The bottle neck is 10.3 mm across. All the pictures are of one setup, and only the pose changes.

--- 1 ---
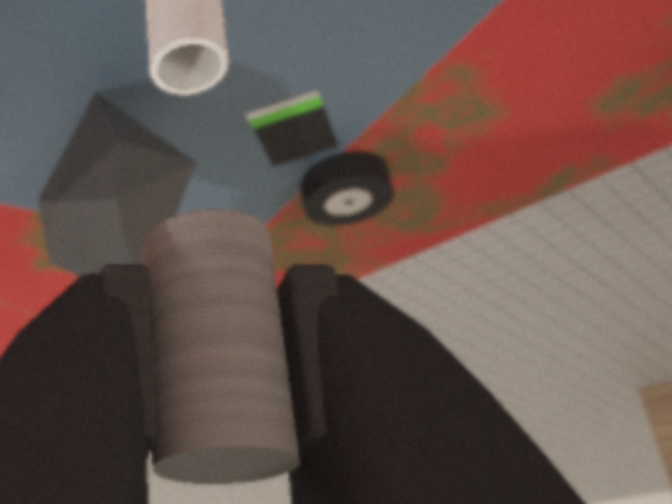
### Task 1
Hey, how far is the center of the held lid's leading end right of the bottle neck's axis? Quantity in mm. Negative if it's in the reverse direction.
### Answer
0.0
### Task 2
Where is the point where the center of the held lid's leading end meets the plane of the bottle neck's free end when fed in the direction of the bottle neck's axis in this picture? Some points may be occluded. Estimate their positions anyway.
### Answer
(189, 68)

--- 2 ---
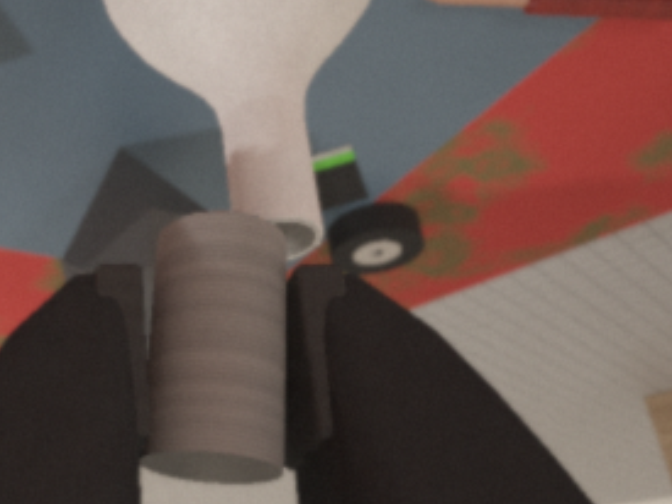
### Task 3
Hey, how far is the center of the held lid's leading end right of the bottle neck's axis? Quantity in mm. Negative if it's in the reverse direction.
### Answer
-6.6
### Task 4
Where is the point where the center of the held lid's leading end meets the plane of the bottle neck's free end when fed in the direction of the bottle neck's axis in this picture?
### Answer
(220, 234)

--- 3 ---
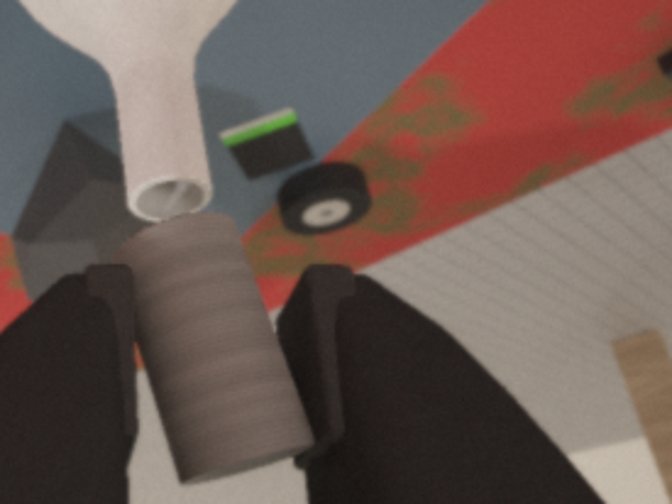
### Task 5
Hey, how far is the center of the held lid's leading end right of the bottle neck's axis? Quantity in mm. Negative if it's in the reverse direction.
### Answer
-0.4
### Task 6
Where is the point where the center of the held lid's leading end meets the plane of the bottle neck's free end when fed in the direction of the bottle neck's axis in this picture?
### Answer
(165, 191)

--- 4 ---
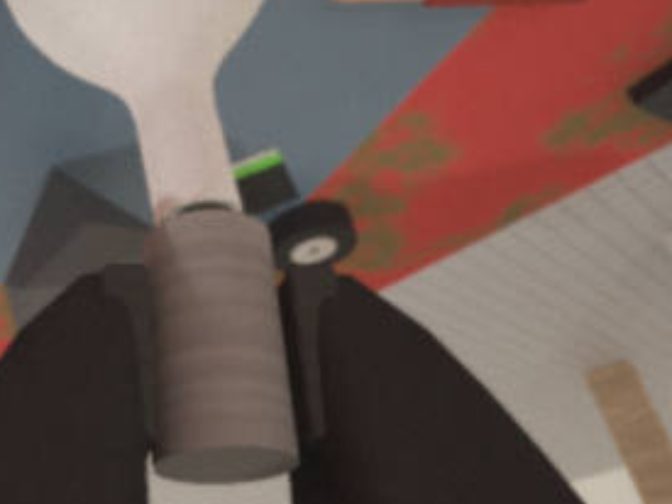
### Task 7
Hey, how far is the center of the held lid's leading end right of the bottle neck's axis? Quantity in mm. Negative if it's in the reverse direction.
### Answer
0.0
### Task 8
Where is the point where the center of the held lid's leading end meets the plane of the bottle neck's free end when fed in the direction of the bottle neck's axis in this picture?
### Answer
(200, 223)

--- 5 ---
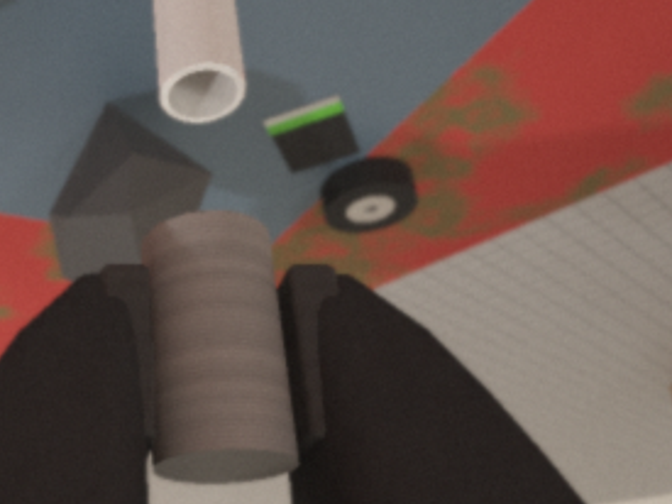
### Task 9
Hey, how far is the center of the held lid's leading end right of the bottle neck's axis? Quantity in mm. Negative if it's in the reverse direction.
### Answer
-1.4
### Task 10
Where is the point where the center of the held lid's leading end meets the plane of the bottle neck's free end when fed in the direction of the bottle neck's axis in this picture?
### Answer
(193, 122)
